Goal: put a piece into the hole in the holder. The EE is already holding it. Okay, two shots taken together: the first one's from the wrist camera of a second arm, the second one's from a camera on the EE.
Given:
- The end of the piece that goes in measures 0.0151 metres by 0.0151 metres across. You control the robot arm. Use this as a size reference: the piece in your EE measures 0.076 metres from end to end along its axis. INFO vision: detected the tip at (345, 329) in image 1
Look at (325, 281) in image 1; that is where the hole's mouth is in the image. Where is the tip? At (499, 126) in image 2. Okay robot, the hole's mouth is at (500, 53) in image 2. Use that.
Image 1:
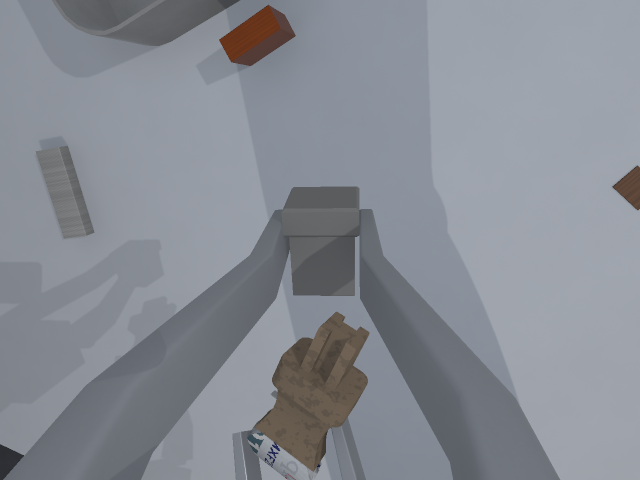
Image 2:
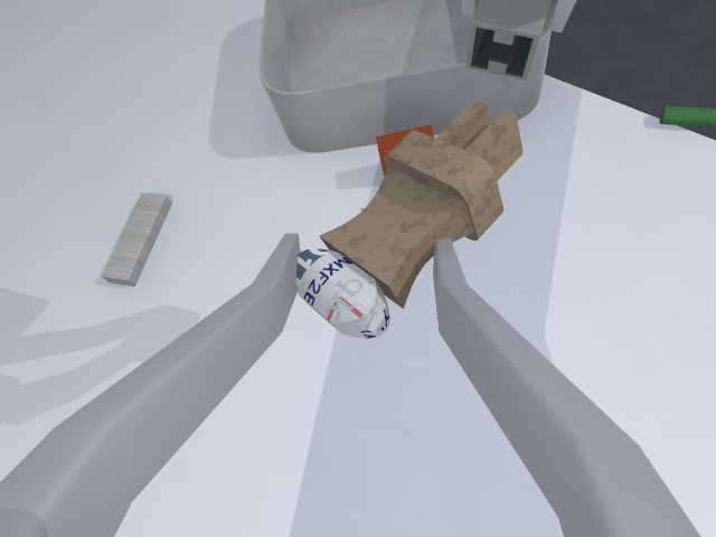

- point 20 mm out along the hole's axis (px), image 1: (327, 330)
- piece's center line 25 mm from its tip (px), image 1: (320, 379)
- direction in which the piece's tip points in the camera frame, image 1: [0.36, -0.84, -0.40]
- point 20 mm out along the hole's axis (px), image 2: (481, 107)
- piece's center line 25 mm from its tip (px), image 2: (443, 184)
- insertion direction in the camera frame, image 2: [0.34, -0.90, 0.26]
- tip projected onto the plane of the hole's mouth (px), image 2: (518, 66)
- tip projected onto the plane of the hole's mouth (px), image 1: (344, 275)
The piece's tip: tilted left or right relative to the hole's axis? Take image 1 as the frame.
right
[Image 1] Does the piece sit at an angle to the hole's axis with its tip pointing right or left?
right
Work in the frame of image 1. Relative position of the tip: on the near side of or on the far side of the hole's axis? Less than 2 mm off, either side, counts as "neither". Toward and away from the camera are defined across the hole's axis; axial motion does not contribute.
far side
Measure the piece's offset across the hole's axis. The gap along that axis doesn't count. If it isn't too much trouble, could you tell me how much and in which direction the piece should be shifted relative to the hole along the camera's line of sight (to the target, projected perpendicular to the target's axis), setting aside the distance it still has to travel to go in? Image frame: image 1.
3 mm toward the camera
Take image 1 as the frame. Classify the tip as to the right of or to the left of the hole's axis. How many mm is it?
7 mm right
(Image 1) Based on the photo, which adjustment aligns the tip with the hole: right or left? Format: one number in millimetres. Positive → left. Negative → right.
7
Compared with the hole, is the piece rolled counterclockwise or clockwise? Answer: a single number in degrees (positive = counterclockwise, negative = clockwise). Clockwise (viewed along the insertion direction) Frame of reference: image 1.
23
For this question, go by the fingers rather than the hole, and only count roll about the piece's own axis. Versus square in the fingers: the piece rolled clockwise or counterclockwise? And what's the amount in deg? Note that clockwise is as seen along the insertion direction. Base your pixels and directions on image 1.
24° counterclockwise
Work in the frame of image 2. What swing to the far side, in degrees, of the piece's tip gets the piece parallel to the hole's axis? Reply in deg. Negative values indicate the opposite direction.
1
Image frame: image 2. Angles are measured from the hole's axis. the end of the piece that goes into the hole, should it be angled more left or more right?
left
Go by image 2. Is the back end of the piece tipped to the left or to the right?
left
